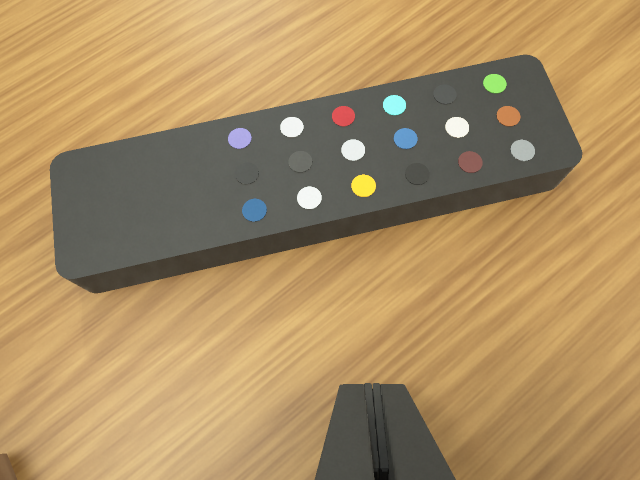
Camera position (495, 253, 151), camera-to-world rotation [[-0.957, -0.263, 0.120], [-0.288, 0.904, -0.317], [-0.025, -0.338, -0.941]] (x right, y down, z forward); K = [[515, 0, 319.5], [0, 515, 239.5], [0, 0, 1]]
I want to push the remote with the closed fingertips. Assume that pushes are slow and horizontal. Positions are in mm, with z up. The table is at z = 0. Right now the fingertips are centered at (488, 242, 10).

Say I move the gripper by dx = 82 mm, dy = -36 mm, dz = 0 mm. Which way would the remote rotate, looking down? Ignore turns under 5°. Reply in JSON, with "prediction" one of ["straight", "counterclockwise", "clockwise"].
{"prediction": "clockwise"}
